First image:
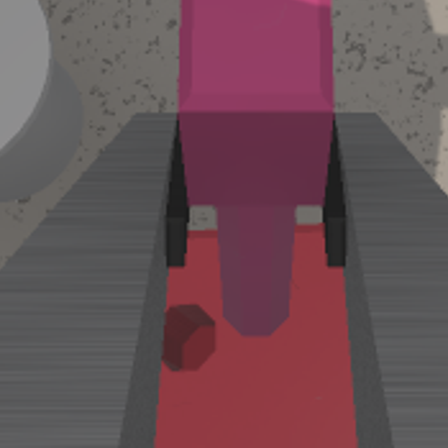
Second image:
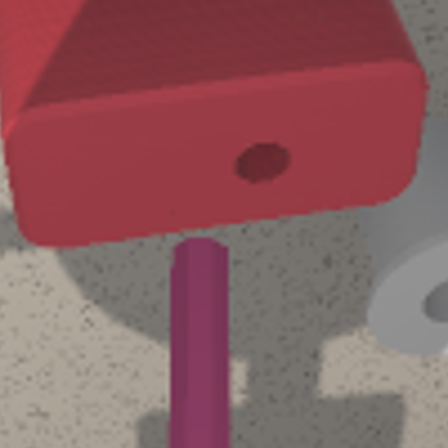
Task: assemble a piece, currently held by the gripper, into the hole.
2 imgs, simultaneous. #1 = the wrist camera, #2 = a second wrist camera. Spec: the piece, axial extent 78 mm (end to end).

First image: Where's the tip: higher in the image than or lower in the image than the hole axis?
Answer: Higher

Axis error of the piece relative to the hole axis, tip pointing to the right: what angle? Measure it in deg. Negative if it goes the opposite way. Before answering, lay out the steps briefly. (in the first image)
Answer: Tip at (255, 304)
50 mm back along its center line: (255, 159)
If it were straight, that would be at (157, 210)
The difference has a component of 95.8 px to the right
At about 11.15 px/mm, that's 95.8 / 11.15 = 8.6 mm
Its tail end leans asin(8.6 / 50) = 10° that way, so its tip points to the left
Final answer: -10

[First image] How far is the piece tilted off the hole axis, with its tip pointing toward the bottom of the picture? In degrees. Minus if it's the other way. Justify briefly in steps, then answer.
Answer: Tip at (255, 304)
50 mm back along its center line: (255, 159)
If it were straight, that would be at (157, 210)
The difference has a component of 49.2 px toward the top of the picture
At about 11.33 px/mm, that's 49.2 / 11.33 = 4.3 mm
Its tail end leans asin(4.3 / 50) = 5° that way, so its tip points toward the bottom of the picture
Final answer: +5
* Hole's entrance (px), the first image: (183, 337)
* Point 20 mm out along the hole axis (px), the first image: (146, 310)
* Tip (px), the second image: (199, 251)
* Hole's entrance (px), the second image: (263, 164)
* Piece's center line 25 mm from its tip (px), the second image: (199, 416)
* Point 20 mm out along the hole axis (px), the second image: (294, 271)
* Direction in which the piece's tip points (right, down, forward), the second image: [0.00, -0.86, 0.52]
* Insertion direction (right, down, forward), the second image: [-0.17, -0.80, 0.58]
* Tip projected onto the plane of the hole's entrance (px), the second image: (183, 181)
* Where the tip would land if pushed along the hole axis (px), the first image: (274, 322)
